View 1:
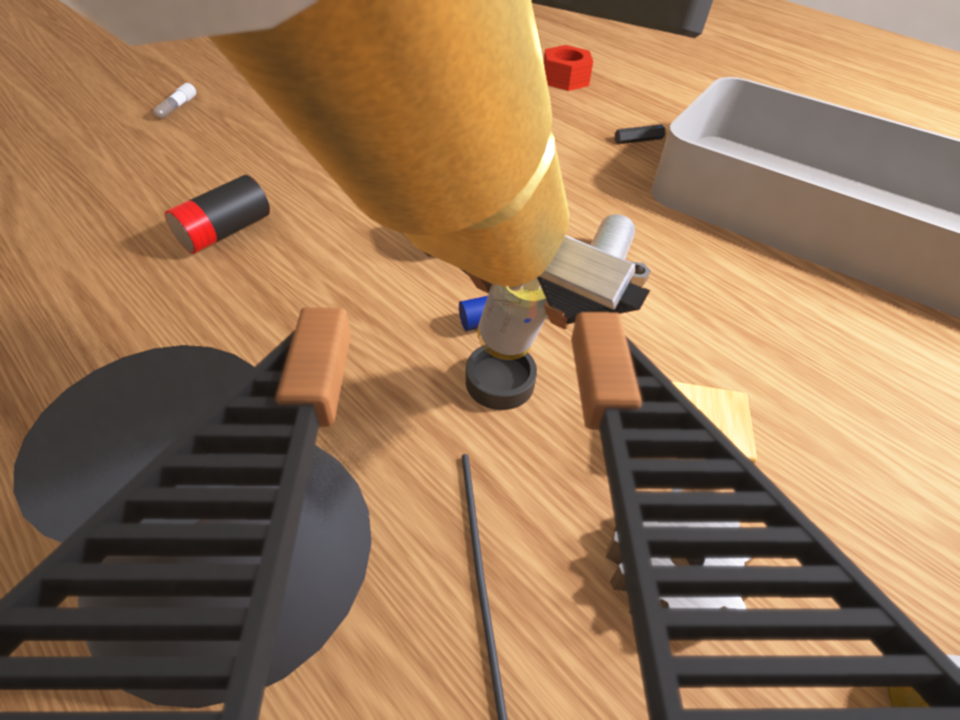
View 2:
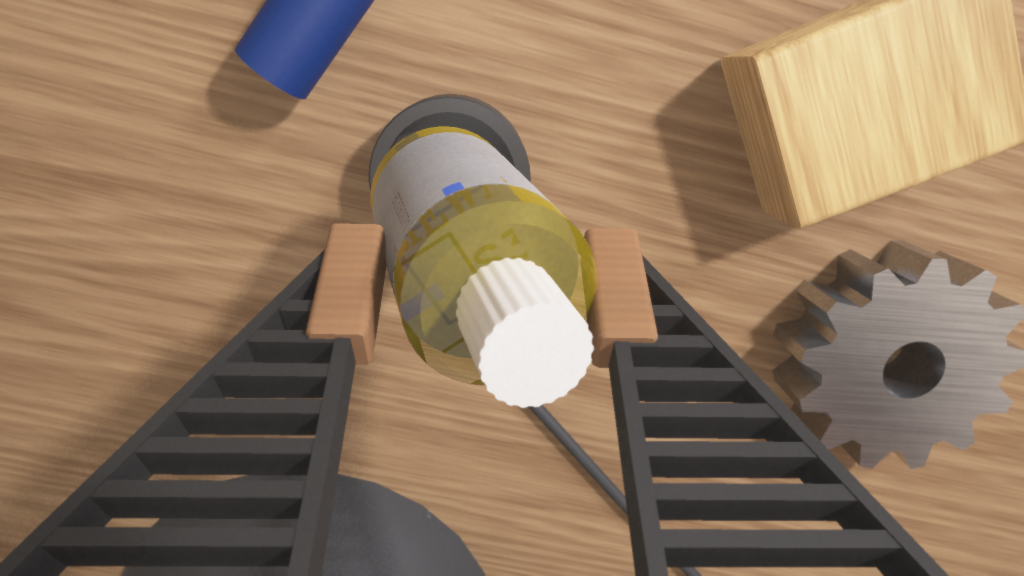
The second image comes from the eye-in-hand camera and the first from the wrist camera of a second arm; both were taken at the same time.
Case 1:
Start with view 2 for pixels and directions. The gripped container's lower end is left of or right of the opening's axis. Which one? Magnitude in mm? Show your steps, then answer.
Leading end at (440, 194), opening at (449, 180)
Gap along the axis ≈ 19.5 mm
Pushed straight in, it lands at (447, 176)
Its miss has a component of 2.7 px left
Scale that way ≈ 4.95 px/mm
Offset = 2.7 / 4.95 = 0.5 mm
Answer: Left, 0.5 mm
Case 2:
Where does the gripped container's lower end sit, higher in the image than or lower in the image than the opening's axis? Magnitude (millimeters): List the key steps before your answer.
Leading end at (440, 194), opening at (449, 180)
Gap along the axis ≈ 19.5 mm
Pushed straight in, it lands at (447, 176)
Its miss has a component of 3.5 px up in the image
Scale that way ≈ 4.93 px/mm
Offset = 3.5 / 4.93 = 0.7 mm
Answer: Higher, 0.7 mm
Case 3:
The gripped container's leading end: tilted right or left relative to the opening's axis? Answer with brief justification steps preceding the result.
Leading end at (440, 194)
50 mm back along its center line: (519, 327)
If it were straight, that would be at (410, 281)
The difference has a component of 108.3 px right
At about 9.23 px/mm, that's 108.3 / 9.23 = 11.7 mm
Its rear end leans asin(11.7 / 50) = 14° that way, so its leading end points left
Answer: Left
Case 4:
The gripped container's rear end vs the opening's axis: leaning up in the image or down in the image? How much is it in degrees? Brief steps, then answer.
Leading end at (440, 194)
50 mm back along its center line: (519, 327)
If it were straight, that would be at (410, 281)
The difference has a component of 52.5 px down in the image
At about 8.68 px/mm, that's 52.5 / 8.68 = 6.0 mm
Its rear end leans asin(6.0 / 50) = 7° that way, so its leading end points up in the image
Answer: Down, 7°
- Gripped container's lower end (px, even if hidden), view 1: (504, 337)
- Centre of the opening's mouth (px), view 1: (501, 367)
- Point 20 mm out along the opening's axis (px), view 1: (504, 337)
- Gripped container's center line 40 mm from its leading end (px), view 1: (526, 284)
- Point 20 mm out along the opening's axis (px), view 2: (443, 199)
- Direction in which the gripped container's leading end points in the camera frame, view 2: [-0.26, -0.41, 0.87]
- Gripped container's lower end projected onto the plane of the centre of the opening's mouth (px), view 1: (501, 366)
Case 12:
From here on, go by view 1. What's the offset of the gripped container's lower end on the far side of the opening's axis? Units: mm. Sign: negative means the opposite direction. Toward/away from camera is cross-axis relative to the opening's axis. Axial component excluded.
+0.9
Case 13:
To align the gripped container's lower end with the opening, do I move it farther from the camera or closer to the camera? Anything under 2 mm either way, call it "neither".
neither
